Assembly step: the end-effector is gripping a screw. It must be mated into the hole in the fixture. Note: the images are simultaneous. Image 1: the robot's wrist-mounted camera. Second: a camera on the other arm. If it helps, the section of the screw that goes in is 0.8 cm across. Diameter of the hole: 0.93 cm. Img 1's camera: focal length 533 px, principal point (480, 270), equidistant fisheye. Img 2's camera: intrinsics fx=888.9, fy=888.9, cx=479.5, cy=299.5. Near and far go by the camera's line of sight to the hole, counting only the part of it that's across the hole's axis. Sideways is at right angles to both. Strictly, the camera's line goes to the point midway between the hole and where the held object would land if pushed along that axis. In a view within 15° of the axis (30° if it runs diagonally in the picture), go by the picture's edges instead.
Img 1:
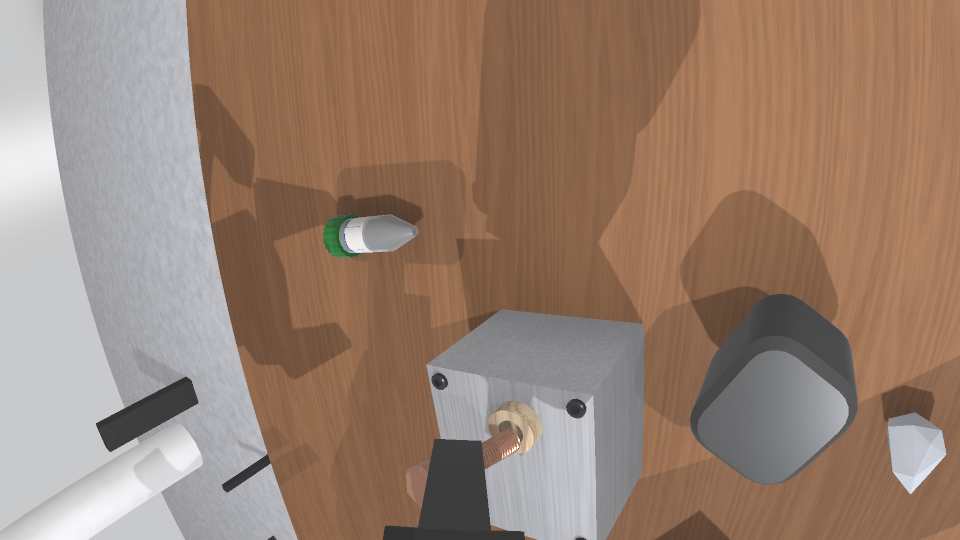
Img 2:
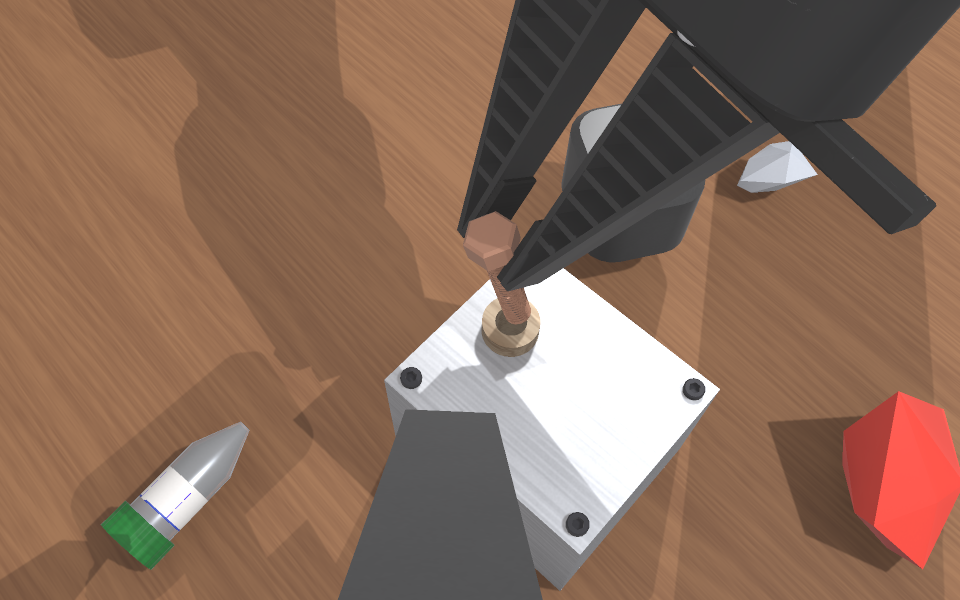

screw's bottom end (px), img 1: (511, 440)
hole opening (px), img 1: (510, 432)
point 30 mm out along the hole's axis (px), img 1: (459, 487)
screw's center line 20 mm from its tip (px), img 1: (470, 463)
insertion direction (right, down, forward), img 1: [0.53, -0.31, 0.79]
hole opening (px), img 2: (511, 321)
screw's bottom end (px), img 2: (517, 312)
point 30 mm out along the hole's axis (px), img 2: (516, 269)
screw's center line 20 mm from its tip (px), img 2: (504, 276)
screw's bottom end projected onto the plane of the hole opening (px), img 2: (517, 318)
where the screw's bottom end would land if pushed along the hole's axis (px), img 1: (515, 435)

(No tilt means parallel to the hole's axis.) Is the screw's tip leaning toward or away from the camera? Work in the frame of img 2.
It's leaning toward the camera.

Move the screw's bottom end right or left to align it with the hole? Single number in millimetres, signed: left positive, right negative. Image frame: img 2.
+2

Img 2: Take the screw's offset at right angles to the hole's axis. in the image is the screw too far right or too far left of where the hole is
too far right

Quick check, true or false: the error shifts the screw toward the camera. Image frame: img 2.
False

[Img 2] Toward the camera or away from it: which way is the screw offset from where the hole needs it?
Away
